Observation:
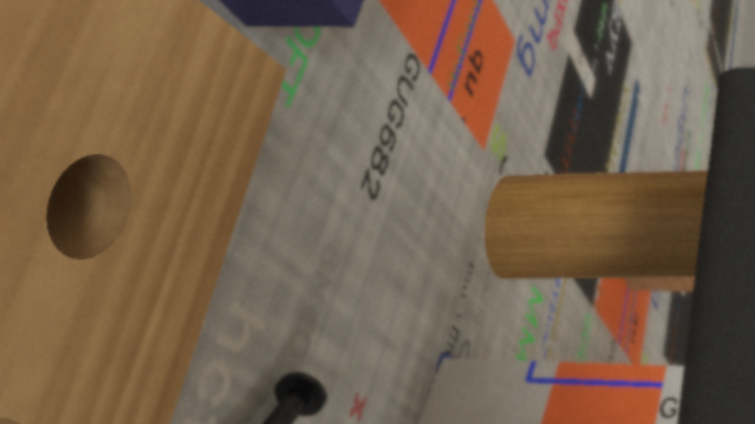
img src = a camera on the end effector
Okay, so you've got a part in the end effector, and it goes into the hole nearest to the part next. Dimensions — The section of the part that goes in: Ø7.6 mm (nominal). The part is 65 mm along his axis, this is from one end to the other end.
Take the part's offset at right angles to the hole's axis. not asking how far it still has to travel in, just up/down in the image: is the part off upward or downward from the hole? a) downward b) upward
a

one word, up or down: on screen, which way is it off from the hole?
down

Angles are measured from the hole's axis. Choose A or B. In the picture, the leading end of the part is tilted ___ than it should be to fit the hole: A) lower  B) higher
A

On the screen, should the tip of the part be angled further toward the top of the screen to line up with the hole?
Yes

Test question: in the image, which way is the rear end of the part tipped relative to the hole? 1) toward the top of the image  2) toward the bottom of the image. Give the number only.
1

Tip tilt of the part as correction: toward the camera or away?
As correction, the tip should be tilted 3° toward the camera.

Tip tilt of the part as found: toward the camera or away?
As found, the tip is tilted 3° away from the camera.

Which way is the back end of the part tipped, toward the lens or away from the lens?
Toward the lens
